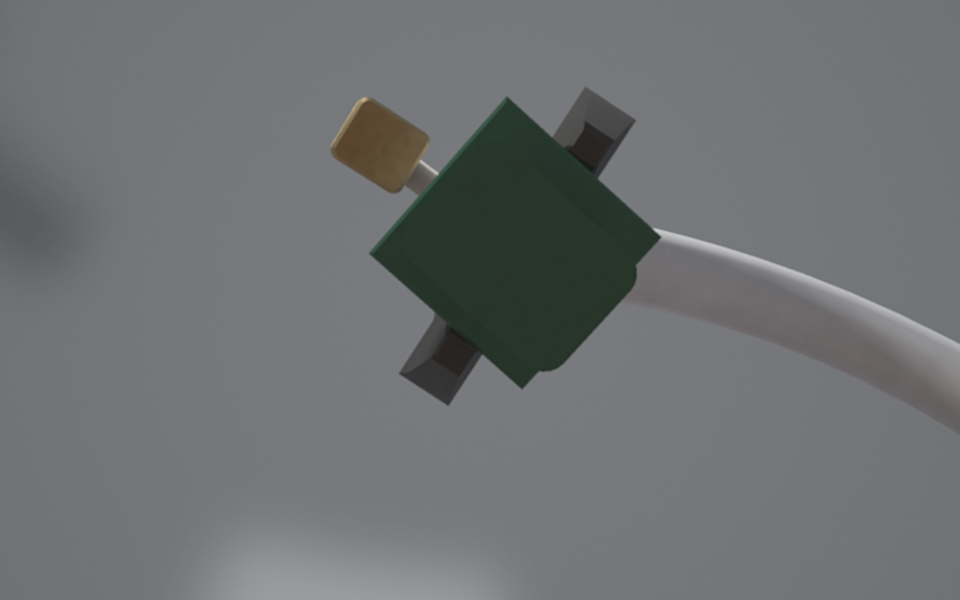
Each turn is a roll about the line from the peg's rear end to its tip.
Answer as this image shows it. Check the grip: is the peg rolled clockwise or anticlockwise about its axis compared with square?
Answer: clockwise
